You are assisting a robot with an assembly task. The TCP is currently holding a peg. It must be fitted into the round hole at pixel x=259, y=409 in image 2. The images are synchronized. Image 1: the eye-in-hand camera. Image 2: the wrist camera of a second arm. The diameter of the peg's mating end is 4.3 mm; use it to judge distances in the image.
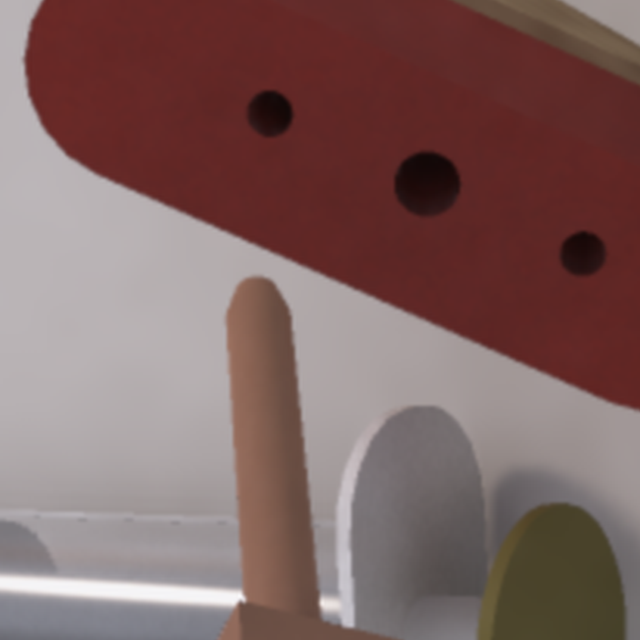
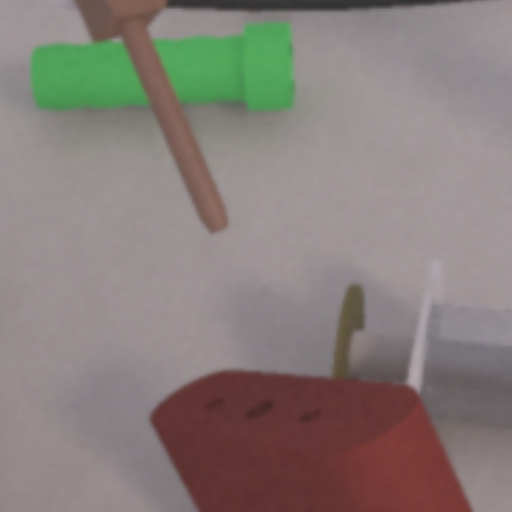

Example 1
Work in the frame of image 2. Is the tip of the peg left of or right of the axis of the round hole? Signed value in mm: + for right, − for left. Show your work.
Tip at [219, 229], round hole at [259, 409]
Gap along the axis ≈ 31.4 mm
Pushed straight in, it lands at [305, 402]
Its miss has a component of 43.8 px right
Scale that way ≈ 6.24 px/mm
Offset = 43.8 / 6.24 = 7.0 mm
=> +7.0

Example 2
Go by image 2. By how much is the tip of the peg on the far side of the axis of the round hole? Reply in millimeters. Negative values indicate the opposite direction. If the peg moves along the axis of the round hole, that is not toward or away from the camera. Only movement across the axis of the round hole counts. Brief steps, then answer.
Image 2: tip at [219, 229], round hole at [259, 409]
Image 1: tip at [256, 294], round hole at [427, 184]
Let g be the gap along the axis, d the offset away from image 2's camera, and s the offset to the right in image 2
s ≈ 7.0 mm
In image 2 it looks 26.9 mm out along the axis: 0.93 g + 0.36 d - 0.01 s = 26.9
In image 1 it looks -9.3 mm across the axis (right is positive): 0.76 d - 0.64 s = -9.3
Solving: g = 31.5 mm, d = -6.3 mm
=> -6.3

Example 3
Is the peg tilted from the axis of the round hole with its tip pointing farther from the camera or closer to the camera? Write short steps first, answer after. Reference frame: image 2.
If it were straight, the peg would be seen about 77° from end-on
It's seen about 97° from end-on
Its tail end leans 97 - 77 = 20° farther from the camera, so its tip points closer to the camera
=> Closer

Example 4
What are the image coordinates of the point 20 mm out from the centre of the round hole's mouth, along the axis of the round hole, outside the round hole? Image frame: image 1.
[409, 257]

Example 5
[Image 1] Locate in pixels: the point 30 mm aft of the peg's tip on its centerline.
[282, 613]

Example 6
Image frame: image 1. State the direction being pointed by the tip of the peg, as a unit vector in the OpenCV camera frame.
[-0.05, -0.68, 0.73]

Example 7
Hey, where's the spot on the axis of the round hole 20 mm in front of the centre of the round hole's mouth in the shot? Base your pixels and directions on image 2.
[206, 304]

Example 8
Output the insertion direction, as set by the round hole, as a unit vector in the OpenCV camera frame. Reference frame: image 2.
[0.43, 0.86, 0.28]

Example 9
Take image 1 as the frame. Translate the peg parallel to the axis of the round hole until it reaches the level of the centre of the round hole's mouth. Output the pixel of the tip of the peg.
[310, 173]
